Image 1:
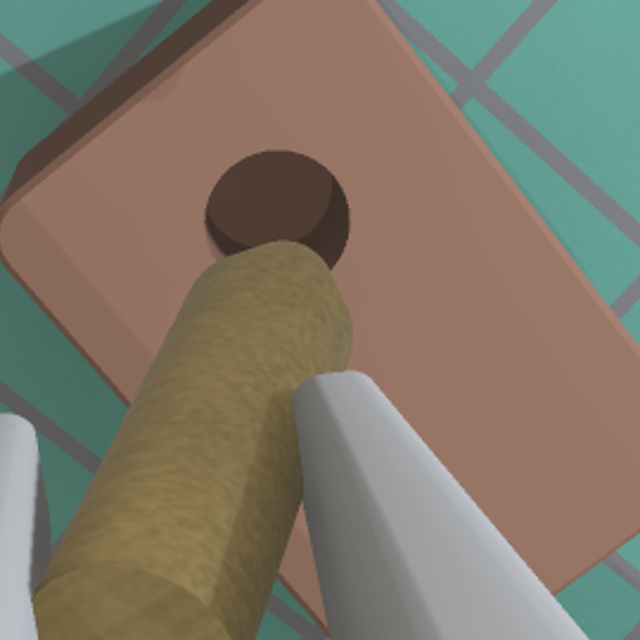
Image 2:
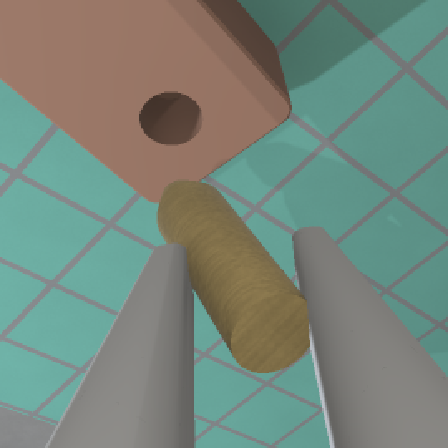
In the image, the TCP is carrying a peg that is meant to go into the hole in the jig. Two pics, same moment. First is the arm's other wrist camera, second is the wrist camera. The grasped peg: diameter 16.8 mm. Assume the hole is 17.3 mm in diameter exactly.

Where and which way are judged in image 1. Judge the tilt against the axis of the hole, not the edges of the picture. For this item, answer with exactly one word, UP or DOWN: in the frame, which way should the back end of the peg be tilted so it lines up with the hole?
UP
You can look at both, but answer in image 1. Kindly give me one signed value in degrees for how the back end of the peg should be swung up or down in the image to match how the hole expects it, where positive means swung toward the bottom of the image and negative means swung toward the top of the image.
-13°
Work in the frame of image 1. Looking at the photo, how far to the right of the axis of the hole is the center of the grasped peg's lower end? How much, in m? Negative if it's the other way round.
-0.0009
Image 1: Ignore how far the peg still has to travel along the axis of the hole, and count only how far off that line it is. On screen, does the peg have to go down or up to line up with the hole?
Down
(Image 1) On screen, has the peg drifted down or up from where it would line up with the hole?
Up
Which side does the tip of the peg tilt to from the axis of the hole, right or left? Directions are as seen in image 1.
Right
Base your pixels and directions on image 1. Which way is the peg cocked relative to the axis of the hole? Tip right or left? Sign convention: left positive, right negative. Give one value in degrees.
-14
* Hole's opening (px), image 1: (277, 222)
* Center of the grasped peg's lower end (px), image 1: (287, 282)
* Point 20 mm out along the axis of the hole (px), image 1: (288, 260)
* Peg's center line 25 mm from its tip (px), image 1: (234, 406)
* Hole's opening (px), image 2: (171, 119)
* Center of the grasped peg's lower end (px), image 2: (179, 197)
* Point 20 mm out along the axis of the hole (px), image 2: (173, 162)
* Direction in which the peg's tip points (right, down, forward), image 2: [-0.40, -0.45, 0.80]
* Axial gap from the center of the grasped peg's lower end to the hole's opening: 0.0336 m
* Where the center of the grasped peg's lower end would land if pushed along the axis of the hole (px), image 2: (175, 121)
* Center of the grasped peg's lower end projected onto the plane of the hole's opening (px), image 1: (269, 216)
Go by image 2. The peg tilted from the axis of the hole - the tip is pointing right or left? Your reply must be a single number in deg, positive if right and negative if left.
-14
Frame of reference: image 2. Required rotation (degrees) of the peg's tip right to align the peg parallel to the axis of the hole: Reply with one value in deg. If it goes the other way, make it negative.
14
